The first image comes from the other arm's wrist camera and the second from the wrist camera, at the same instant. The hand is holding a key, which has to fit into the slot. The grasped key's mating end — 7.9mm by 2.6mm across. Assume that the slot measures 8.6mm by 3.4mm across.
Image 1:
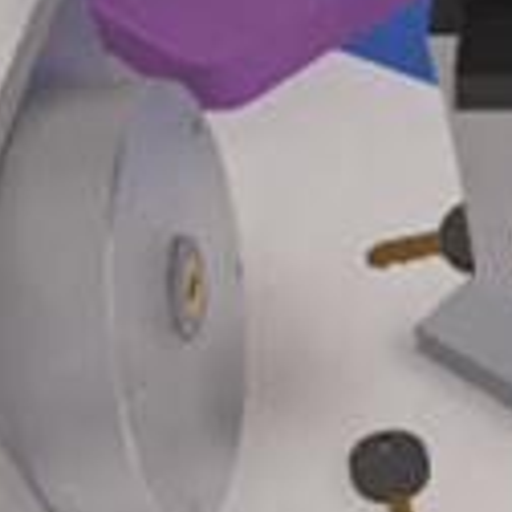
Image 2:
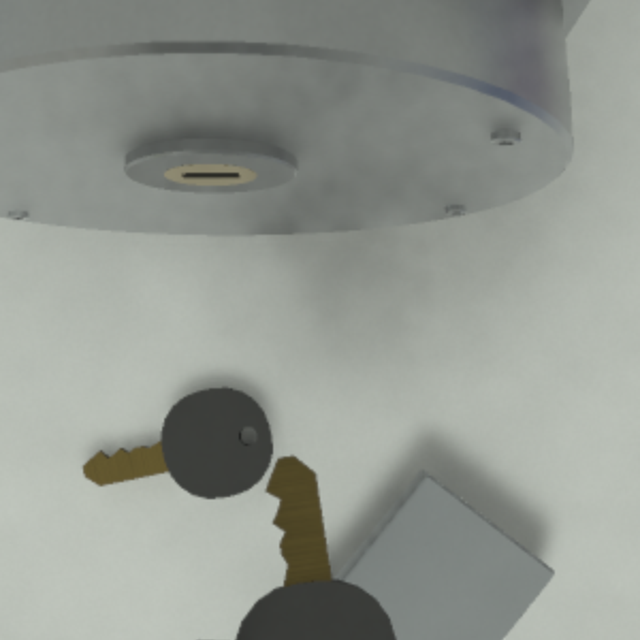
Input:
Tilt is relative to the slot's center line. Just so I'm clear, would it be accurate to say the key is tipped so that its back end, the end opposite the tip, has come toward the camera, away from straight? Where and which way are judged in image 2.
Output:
Yes

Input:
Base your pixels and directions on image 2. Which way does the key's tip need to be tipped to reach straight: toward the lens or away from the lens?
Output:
Toward the lens, by 6.8°.

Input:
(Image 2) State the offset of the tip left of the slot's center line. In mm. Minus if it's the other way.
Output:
-11.4

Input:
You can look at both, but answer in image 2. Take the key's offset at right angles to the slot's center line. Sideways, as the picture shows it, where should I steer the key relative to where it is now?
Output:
Further left

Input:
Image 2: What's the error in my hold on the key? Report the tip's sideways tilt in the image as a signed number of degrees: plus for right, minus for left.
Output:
-8.3°

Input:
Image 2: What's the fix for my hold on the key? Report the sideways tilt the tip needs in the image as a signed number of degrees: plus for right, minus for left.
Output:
8.3°
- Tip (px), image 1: (366,260)
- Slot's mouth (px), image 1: (192,287)
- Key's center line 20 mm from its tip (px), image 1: (445,243)
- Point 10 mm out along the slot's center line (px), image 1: (232,286)
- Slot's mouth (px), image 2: (210,175)
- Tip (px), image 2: (286,456)
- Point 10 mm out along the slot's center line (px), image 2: (209,241)
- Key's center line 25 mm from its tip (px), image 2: (311,623)
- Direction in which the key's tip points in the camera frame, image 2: [-0.15, -0.97, 0.19]
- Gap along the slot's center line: 41.7 mm
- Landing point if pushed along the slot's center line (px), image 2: (286,178)
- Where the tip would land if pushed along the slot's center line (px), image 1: (202,263)

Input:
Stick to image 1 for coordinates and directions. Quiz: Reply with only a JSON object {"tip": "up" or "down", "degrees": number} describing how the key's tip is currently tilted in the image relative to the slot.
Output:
{"tip": "down", "degrees": 10.5}
